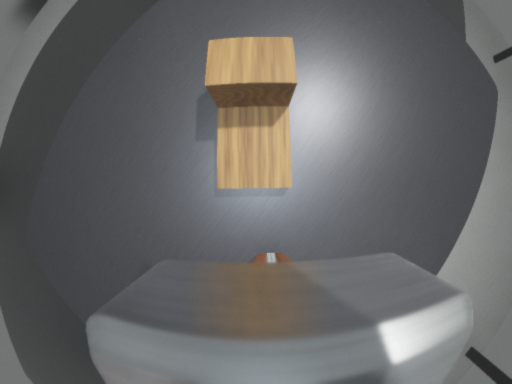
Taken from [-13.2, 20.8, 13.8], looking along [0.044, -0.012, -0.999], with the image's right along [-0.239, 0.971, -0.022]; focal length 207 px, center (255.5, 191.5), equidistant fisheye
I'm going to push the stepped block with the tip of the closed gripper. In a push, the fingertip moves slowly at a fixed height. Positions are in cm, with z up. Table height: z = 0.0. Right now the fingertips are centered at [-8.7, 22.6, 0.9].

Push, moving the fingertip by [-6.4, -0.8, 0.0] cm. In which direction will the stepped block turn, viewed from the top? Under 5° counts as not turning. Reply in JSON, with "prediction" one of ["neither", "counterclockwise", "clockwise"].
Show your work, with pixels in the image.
The push goes from [270, 258] to [282, 159].
In the image, it goes mostly up.
The center of mass is at [252, 100]. Projected to the push's height, it's at [253, 105].
The push's line passes right of the center of mass.
Pushing up, right of the center of mass, turns it counterclockwise.
Answer: {"prediction": "counterclockwise"}

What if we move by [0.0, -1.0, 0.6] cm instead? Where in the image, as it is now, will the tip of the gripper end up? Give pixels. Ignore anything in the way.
[255, 258]

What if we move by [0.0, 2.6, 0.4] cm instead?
[309, 268]
